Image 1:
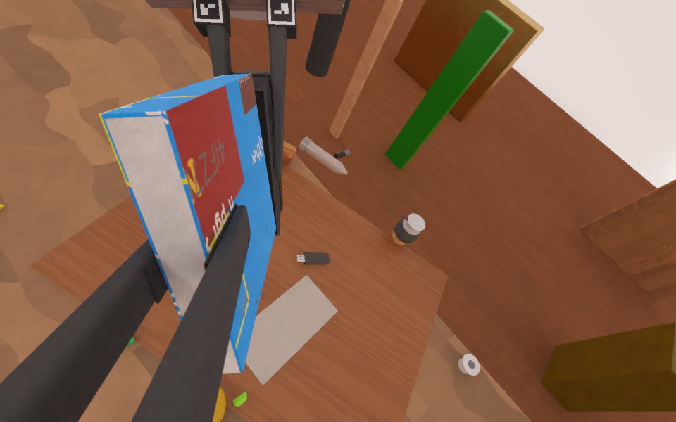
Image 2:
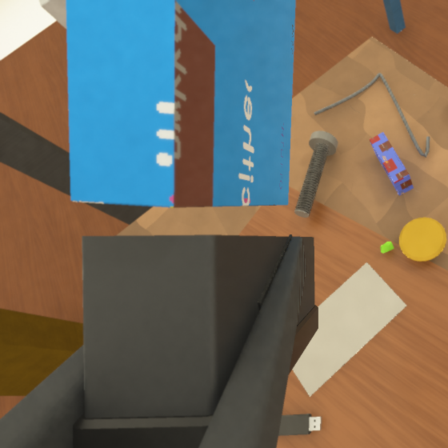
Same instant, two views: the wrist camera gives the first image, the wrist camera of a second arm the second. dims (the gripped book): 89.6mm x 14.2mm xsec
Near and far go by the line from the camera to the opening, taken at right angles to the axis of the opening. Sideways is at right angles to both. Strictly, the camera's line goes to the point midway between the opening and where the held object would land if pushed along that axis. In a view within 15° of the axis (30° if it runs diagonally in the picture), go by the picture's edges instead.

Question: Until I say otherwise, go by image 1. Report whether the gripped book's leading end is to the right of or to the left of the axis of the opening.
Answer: left
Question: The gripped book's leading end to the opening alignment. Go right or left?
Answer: right
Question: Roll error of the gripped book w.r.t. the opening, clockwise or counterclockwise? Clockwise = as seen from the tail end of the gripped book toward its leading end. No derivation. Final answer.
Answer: counterclockwise
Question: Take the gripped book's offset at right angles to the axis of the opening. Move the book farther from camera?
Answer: Yes
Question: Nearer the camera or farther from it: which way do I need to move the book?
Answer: Farther from it.
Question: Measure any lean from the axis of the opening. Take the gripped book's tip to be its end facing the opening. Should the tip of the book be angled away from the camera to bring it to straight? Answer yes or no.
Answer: no
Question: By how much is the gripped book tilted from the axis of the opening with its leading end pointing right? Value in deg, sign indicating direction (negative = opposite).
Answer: 6
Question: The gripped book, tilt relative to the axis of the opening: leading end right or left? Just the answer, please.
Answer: right
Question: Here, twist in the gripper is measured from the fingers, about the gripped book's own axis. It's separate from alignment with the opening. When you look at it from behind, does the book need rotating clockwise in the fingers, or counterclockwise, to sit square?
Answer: clockwise
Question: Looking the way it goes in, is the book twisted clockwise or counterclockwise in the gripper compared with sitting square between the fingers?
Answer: It's twisted counterclockwise in the gripper.
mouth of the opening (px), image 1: (255, 173)
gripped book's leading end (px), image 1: (252, 161)
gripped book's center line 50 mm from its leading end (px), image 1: (230, 201)
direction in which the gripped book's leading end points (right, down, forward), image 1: [-0.06, -0.48, 0.88]
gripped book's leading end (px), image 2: (230, 204)
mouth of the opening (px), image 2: (250, 236)
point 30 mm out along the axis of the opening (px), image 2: (249, 139)
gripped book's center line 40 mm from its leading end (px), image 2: (233, 51)
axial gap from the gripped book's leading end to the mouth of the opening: 9 mm
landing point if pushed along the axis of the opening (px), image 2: (231, 236)
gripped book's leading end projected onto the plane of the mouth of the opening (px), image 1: (254, 154)
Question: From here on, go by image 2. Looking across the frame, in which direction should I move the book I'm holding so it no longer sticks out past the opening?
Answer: To the right.
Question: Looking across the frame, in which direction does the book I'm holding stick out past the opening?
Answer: To the left.
